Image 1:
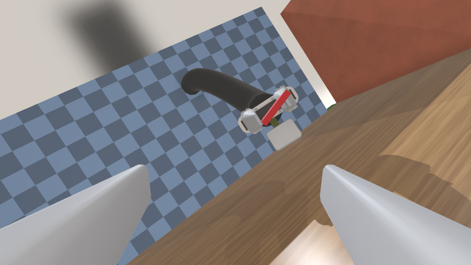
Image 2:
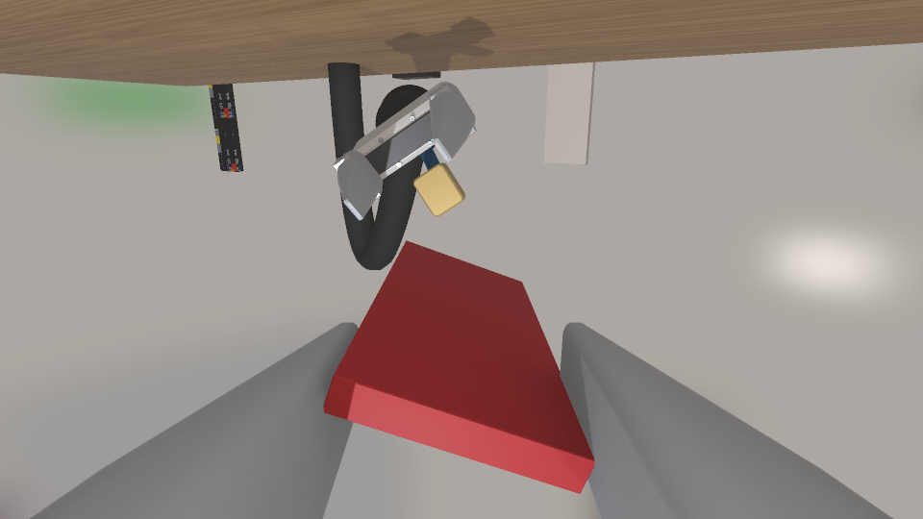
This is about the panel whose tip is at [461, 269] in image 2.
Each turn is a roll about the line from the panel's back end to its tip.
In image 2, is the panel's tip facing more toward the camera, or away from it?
away
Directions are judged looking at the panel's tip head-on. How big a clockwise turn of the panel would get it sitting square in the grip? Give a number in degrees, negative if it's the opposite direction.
20.3
